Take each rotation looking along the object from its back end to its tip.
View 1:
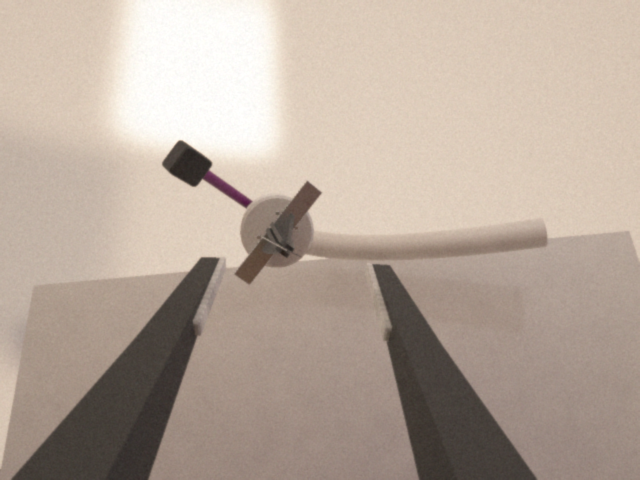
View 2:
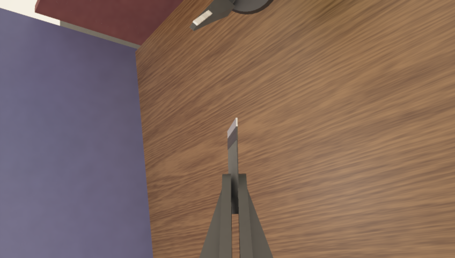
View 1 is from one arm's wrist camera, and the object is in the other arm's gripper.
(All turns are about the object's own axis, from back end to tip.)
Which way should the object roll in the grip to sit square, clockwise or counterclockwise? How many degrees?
counterclockwise, 10.7°
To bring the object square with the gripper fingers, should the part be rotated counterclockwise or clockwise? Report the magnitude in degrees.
counterclockwise, 10.7°
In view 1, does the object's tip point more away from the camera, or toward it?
toward
